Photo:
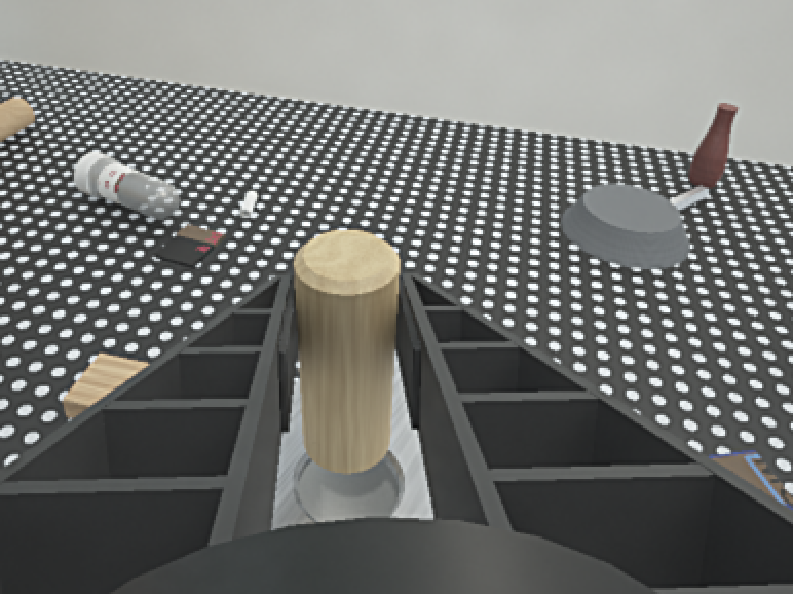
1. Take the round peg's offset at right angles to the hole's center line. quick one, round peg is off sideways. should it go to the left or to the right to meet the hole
to the right
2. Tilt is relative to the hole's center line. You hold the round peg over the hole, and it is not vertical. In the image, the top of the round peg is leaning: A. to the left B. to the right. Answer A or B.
A
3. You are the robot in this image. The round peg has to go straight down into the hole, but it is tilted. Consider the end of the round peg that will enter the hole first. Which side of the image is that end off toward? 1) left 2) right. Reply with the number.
2
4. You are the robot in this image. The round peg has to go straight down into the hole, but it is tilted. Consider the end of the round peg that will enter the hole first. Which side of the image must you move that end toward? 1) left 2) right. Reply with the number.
1
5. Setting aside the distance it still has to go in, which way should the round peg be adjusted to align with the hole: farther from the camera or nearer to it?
Nearer
